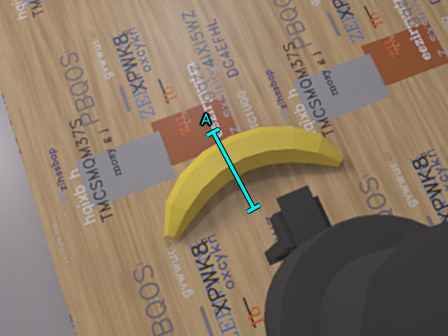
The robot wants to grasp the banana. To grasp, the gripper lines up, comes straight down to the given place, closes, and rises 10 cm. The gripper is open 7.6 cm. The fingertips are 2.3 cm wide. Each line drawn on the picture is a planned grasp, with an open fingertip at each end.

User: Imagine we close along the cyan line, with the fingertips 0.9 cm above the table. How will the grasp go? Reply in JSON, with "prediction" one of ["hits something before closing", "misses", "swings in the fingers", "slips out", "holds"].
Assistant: {"prediction": "holds"}
